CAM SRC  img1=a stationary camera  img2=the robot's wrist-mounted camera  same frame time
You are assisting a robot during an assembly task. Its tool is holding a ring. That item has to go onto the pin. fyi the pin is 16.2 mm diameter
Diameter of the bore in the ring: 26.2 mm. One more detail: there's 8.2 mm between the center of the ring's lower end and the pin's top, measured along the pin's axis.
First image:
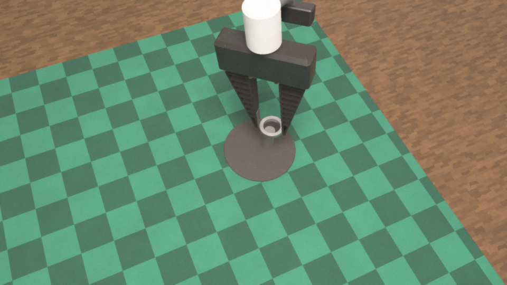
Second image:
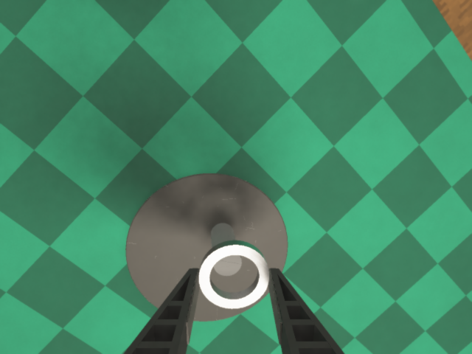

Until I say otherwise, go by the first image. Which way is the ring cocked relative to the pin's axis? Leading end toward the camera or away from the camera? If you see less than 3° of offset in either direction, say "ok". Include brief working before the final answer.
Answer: If it were straight, the ring would be seen about 33° from end-on
It's seen about 34° from end-on
Its back end leans 34 - 33 = 1° away from the camera, so its leading end points toward the camera
=> ok

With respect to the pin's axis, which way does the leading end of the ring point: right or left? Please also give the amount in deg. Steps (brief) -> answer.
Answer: Leading end at [271, 128]
10 mm back along its center line: [271, 124]
If it were straight, that would be at [272, 124]
The difference has a component of 0.3 px left
At about 0.67 px/mm, that's 0.3 / 0.67 = 0.4 mm
Its back end leans asin(0.4 / 10) = 2° that way, so its leading end points right
=> right, 2°
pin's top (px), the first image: [269, 130]
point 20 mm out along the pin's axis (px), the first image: [270, 123]
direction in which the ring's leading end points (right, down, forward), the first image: [0.01, 0.53, 0.85]
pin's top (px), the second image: [227, 263]
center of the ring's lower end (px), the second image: [233, 271]
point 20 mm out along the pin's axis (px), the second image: [231, 284]
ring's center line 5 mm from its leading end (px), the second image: [234, 276]
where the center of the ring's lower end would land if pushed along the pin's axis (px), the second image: [232, 263]
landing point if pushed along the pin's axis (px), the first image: [271, 131]
